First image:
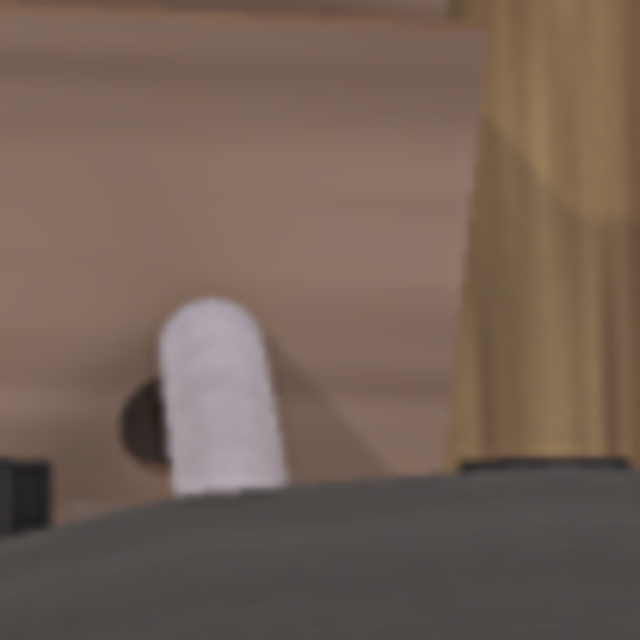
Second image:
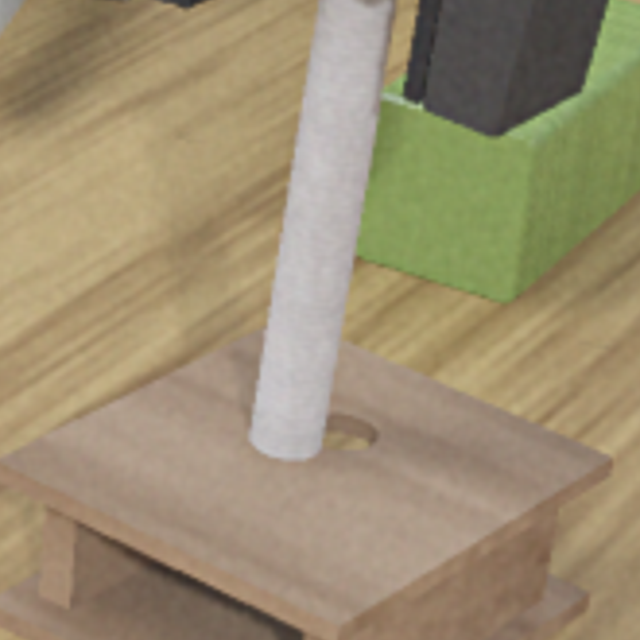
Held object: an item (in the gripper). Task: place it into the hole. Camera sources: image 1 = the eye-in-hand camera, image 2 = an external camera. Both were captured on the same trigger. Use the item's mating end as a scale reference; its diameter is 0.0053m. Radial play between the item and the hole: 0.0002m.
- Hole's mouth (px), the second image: [339, 431]
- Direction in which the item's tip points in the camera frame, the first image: [0.00, -0.34, 0.94]
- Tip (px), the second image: [285, 441]
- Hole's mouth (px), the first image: [174, 426]

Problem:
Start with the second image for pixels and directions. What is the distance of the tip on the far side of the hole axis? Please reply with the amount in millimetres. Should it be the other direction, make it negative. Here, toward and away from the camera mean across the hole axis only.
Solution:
-3
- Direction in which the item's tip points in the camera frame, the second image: [-0.15, 0.82, 0.55]
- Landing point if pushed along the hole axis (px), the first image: [210, 345]
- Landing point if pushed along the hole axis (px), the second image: [285, 444]

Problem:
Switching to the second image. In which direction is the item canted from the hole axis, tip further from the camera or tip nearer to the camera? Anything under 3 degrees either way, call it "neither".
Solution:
neither
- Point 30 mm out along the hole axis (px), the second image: [385, 52]
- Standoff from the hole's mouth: 0 mm
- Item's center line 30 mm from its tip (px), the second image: [348, 63]
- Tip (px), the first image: [211, 347]
